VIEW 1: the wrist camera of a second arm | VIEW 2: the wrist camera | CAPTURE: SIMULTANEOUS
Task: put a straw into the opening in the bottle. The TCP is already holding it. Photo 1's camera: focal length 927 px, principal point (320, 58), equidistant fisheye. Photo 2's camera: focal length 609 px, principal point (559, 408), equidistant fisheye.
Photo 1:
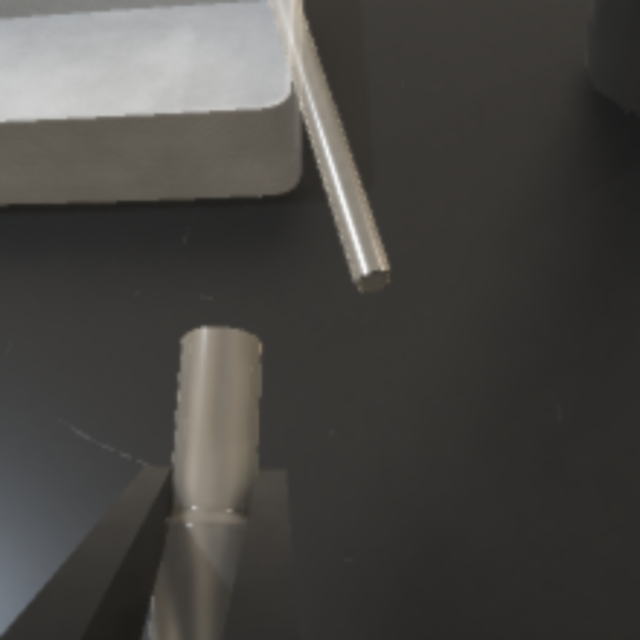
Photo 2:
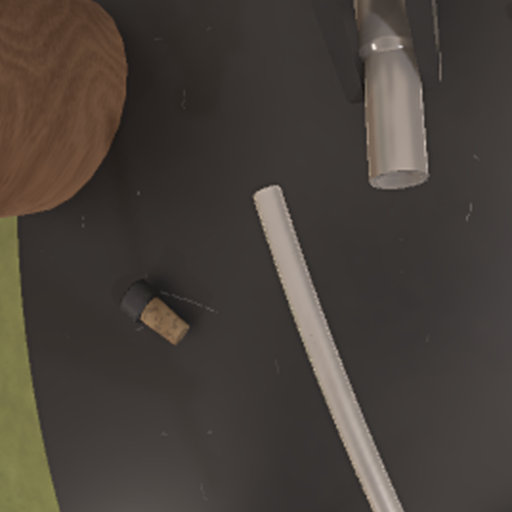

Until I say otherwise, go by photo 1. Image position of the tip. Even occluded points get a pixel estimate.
(373, 281)

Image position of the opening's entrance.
(221, 343)

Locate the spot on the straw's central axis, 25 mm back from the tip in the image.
(336, 164)

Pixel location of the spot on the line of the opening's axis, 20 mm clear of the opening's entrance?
(227, 242)

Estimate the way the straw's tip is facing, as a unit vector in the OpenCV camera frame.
[0.22, 0.66, -0.72]

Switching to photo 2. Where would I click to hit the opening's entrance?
(399, 179)

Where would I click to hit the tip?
(266, 191)

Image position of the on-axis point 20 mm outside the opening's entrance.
(406, 263)

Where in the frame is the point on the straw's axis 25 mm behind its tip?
(303, 302)

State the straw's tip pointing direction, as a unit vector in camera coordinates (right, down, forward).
[-0.33, -0.92, -0.20]

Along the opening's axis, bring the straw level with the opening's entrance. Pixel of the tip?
(266, 178)

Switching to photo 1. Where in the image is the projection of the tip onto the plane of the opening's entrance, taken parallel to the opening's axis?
(374, 298)

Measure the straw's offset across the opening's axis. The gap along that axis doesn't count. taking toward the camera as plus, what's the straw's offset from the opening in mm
+18.8 mm

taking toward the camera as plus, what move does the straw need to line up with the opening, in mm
-18.8 mm

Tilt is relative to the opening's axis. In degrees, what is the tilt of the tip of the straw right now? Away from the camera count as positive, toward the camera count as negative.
-7°

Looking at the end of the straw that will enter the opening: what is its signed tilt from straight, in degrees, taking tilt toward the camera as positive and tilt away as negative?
7°

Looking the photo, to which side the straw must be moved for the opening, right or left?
Left

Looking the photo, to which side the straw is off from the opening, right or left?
Right

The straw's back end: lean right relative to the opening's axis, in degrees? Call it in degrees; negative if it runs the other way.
-13

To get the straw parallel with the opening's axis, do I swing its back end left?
no

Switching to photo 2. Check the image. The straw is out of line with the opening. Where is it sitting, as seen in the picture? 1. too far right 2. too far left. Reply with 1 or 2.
2

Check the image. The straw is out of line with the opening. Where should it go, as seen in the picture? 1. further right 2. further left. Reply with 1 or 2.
1
